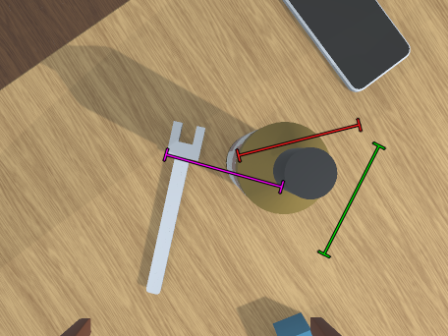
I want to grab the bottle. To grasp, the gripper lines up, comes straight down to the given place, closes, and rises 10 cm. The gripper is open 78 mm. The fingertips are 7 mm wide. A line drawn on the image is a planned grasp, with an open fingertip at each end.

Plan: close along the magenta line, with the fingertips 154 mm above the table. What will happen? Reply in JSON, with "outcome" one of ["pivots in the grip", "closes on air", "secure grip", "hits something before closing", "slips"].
{"outcome": "hits something before closing"}
